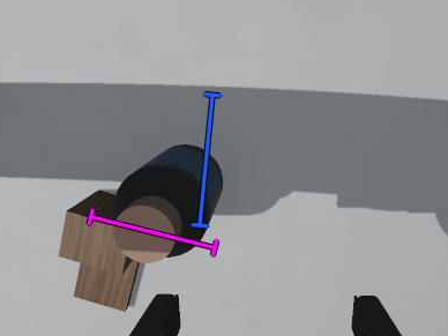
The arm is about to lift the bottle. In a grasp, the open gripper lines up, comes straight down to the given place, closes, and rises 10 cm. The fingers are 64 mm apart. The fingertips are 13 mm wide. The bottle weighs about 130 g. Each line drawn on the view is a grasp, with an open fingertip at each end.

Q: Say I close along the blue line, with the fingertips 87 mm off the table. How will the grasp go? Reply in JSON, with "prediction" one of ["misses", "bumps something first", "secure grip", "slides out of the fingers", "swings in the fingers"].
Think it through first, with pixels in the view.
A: Open fingertips: (199, 225) and (212, 94)
Way in: a finger hits the bottle at (184, 227).
Answer: {"prediction": "bumps something first"}
